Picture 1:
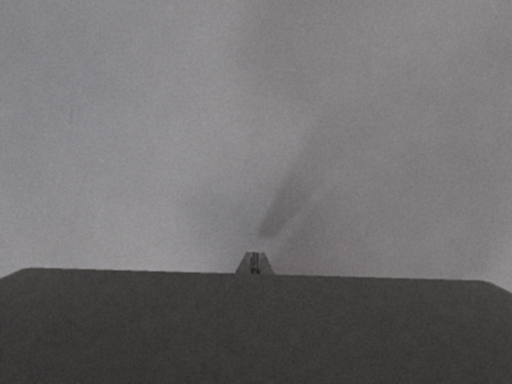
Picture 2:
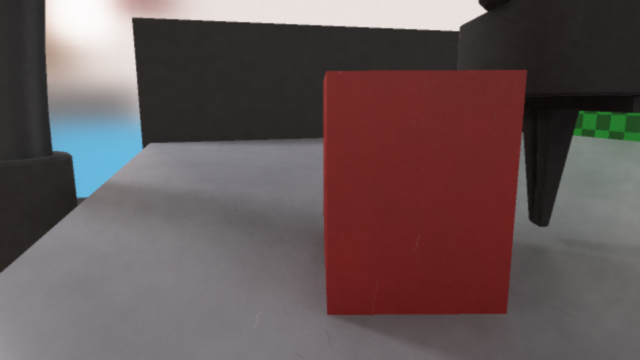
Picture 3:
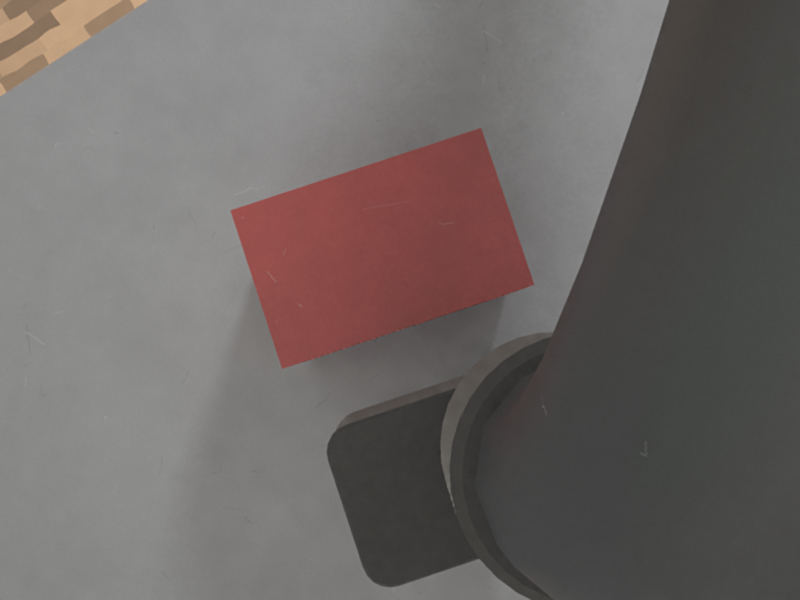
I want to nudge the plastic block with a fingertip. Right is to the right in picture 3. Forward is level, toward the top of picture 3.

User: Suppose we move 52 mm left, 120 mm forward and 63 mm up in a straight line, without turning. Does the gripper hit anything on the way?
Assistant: Yes
